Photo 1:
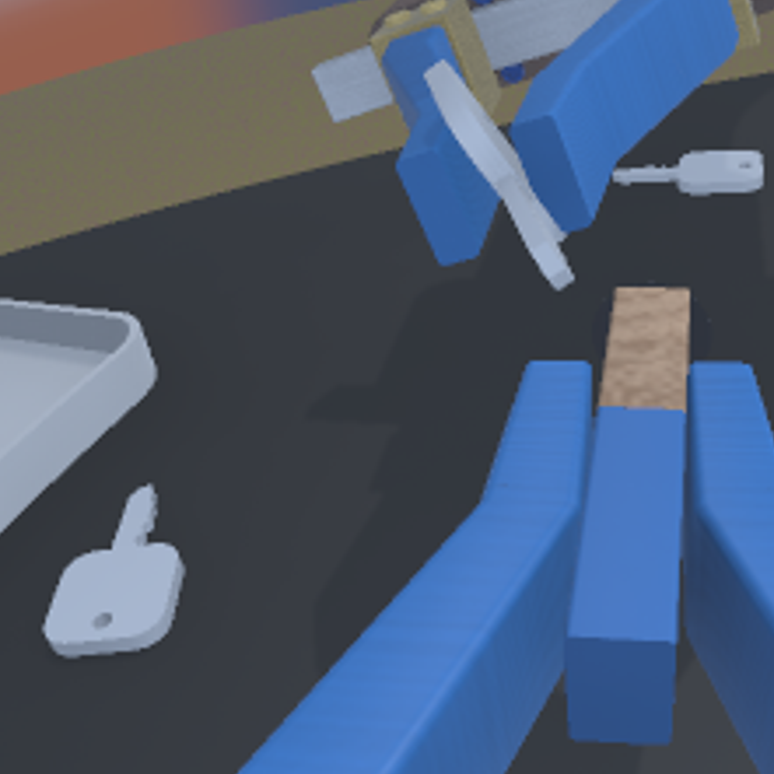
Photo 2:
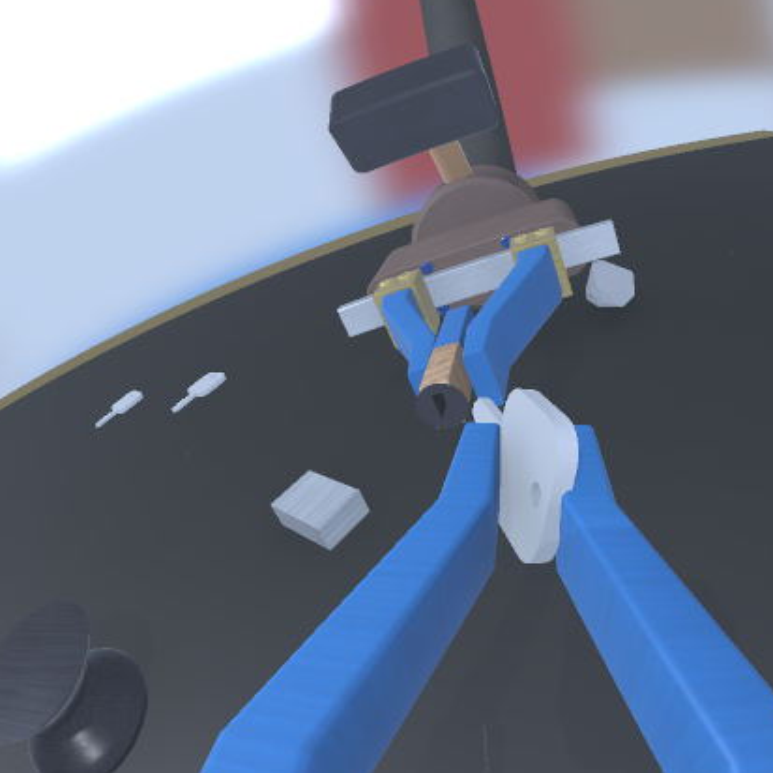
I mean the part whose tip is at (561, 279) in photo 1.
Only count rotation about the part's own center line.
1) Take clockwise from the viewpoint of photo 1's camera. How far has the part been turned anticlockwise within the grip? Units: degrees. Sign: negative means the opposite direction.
10

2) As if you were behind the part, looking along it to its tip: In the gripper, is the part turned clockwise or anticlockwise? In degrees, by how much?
10 deg clockwise

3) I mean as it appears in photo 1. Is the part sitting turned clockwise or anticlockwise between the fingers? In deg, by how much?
10 deg anticlockwise
